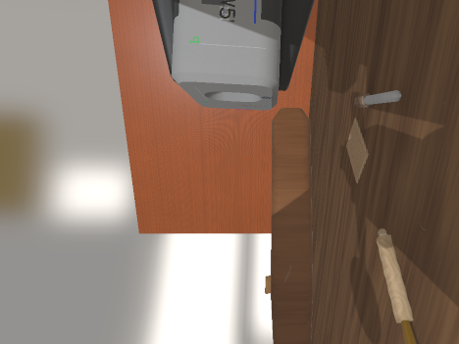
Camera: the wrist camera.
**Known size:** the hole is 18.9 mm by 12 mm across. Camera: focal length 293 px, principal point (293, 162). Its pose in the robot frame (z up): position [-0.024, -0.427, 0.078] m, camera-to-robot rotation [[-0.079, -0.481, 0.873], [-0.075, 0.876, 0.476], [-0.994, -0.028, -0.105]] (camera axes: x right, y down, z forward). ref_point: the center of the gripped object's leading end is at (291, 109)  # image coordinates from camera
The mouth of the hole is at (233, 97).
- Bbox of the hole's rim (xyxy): [204, 91, 261, 101]
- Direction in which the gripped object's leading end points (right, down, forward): [0.00, -0.99, 0.17]
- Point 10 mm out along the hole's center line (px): (232, 126)
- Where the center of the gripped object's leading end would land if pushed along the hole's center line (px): (291, 100)

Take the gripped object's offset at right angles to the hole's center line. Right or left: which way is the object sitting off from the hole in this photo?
right

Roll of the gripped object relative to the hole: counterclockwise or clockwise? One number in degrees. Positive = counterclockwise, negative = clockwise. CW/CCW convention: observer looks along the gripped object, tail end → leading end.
4

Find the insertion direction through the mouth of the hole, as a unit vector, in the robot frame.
[0.51, -0.86, -0.01]

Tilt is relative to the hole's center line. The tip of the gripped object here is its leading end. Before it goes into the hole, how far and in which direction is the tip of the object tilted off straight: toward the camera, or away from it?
8° away from the camera

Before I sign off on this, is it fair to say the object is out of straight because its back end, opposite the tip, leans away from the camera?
No

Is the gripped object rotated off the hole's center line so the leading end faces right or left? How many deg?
1° left

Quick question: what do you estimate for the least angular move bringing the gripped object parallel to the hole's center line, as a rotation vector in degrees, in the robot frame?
[1, 1, -8]
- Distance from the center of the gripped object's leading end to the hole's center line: 19.7 mm
